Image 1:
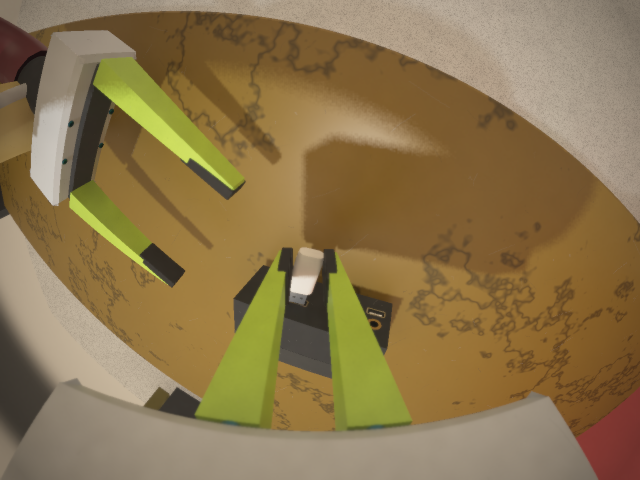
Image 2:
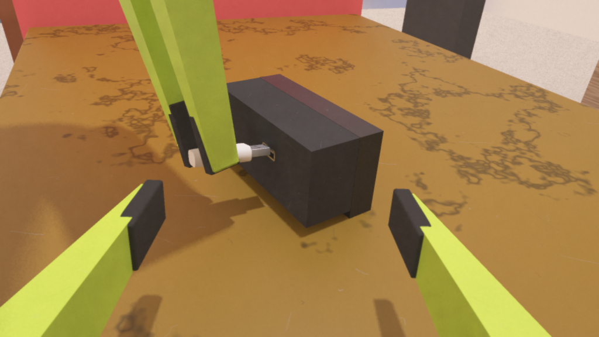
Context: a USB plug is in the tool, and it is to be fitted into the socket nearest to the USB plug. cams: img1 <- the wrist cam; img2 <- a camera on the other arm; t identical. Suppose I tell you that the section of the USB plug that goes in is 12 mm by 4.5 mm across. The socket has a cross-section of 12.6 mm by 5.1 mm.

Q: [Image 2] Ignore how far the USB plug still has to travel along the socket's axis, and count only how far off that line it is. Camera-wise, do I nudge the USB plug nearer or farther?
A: farther
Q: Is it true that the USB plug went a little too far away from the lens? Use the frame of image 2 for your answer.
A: No
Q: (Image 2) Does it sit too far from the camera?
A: No.
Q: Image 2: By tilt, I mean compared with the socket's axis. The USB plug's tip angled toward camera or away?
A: toward
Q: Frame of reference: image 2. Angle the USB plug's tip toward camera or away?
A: away
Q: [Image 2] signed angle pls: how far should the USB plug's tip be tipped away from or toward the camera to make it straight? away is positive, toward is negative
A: +5°
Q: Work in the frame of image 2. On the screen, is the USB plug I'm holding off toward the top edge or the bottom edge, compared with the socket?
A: top
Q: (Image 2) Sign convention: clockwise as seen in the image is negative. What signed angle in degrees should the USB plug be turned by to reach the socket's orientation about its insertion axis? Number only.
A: -17
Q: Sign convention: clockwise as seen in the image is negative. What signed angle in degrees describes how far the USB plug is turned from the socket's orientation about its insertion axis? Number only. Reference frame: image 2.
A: 17
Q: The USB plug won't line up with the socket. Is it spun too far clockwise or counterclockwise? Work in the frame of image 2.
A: It's spun 17° too far counterclockwise.
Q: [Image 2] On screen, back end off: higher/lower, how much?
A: Higher, 8°
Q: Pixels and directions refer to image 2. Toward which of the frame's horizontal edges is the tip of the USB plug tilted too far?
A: Toward the bottom edge
